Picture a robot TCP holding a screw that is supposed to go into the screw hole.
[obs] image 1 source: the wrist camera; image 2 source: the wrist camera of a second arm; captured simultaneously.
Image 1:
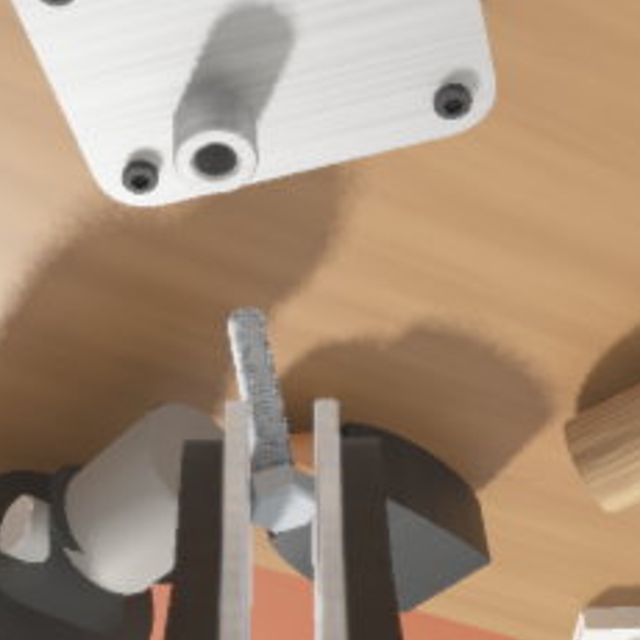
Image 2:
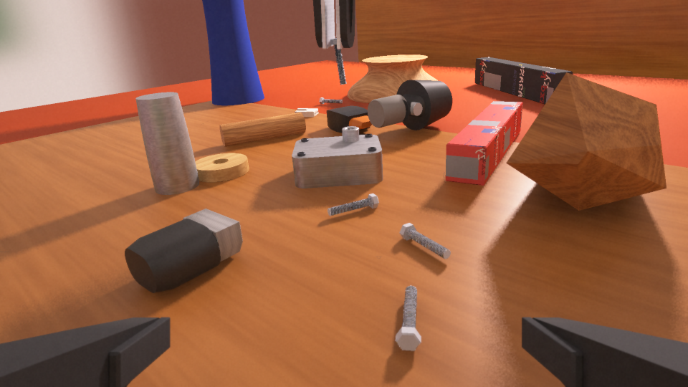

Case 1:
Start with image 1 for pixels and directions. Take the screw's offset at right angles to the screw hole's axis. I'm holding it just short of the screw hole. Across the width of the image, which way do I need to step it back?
To the left.
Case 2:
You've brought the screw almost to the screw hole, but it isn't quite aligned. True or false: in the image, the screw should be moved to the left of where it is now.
True
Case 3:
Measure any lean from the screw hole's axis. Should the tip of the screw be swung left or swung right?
It should be swung right.
